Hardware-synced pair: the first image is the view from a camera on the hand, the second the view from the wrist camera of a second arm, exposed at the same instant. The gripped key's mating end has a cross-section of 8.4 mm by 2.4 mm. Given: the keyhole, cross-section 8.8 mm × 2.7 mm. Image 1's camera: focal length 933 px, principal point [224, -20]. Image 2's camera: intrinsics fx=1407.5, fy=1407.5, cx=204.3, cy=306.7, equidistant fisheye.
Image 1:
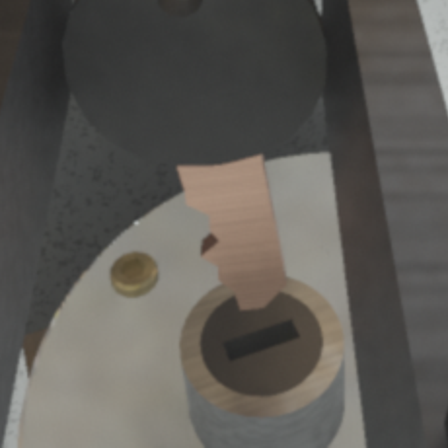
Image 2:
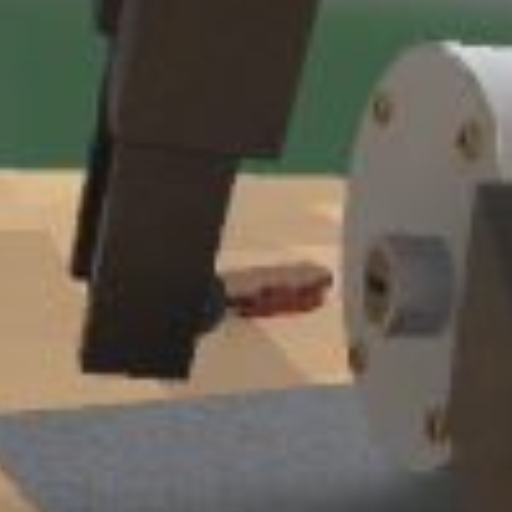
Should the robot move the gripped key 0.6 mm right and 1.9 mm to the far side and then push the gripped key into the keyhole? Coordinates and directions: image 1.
Not yet. Tilt the gripped key's tail end 5 deg right and 4 deg to the near side, pivoting on its tip. Roll it 19 deg counterclockwise, as seen from its tail end. Then make that move, and guide it straight in.
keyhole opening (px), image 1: [261, 340]
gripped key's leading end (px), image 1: [252, 300]
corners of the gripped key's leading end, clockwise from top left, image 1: [240, 293], [263, 290], [263, 307], [240, 310]
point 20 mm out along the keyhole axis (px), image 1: [250, 221]
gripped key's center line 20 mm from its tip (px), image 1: [220, 160]
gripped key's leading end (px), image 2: [330, 277]
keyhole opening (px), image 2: [377, 285]
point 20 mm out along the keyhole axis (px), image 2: [274, 284]
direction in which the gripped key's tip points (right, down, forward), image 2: [0.95, -0.11, 0.29]
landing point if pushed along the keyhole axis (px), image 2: [380, 278]
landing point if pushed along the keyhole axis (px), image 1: [257, 354]
